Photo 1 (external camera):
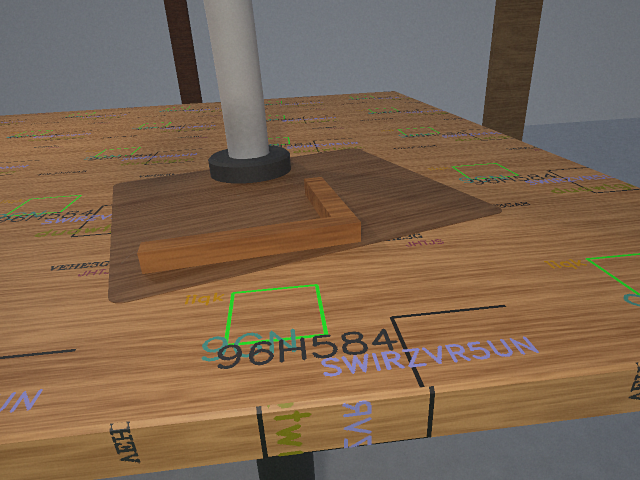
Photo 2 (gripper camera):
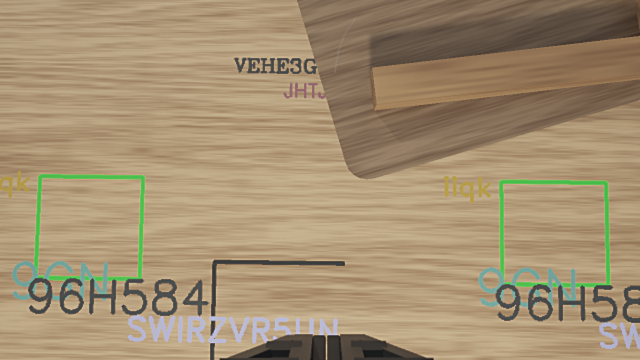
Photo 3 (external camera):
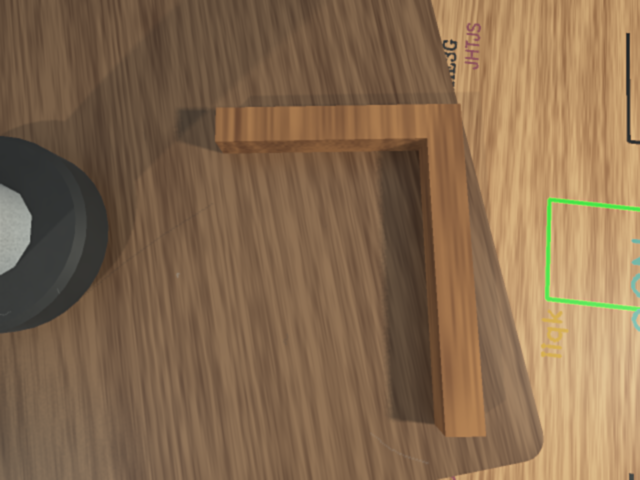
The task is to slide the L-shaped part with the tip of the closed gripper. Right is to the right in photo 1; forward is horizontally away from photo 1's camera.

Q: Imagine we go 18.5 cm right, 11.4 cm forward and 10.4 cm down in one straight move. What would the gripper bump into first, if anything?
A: Nothing
